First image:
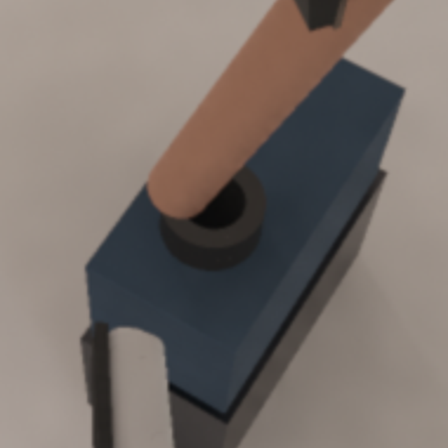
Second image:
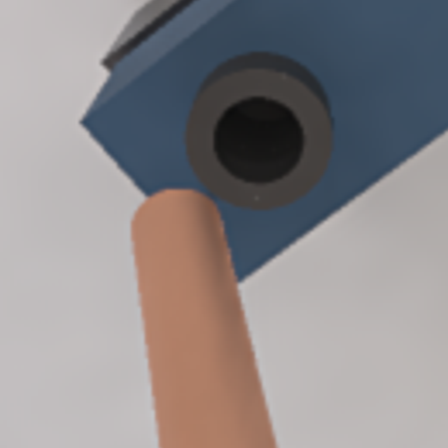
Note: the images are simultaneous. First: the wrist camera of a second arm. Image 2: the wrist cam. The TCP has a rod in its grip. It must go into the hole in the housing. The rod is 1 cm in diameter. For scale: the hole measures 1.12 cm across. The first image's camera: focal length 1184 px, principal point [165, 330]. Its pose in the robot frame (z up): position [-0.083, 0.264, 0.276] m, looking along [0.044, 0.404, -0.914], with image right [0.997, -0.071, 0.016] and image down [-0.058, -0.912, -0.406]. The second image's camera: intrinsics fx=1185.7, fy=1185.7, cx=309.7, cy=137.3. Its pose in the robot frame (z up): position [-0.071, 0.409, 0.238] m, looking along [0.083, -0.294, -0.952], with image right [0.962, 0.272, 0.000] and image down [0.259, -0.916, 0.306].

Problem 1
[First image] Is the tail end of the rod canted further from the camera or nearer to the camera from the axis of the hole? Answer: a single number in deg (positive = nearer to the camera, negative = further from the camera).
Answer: 8
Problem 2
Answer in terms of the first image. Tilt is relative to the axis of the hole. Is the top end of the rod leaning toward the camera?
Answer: Yes
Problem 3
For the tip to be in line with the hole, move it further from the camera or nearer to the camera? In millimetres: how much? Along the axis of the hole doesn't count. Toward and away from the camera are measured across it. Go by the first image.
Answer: 7.7 mm further
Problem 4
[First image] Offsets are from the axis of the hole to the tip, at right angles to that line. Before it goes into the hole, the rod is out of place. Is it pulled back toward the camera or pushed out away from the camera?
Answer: Pulled back
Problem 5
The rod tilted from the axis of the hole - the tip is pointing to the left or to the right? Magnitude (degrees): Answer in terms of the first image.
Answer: 16° left
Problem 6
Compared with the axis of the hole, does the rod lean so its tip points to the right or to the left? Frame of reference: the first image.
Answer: left
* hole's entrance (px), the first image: [213, 200]
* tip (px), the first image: [178, 187]
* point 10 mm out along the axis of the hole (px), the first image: [216, 169]
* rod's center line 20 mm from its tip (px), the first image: [220, 135]
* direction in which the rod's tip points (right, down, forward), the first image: [-0.29, 0.25, 0.93]
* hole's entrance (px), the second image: [258, 140]
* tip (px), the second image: [176, 226]
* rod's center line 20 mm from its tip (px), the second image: [198, 346]
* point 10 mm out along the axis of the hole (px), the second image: [255, 168]
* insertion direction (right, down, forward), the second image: [0.00, -0.31, 0.95]
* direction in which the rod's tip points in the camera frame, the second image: [-0.20, -0.51, 0.84]
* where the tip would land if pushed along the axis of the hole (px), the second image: [190, 176]
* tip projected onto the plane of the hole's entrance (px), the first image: [175, 237]
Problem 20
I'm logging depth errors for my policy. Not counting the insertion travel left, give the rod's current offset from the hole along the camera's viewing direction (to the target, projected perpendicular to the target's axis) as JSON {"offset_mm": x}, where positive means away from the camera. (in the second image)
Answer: {"offset_mm": 6.4}
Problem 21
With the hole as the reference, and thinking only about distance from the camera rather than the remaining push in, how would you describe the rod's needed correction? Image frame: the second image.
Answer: Closer to the camera
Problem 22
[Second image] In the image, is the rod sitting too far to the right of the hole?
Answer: No
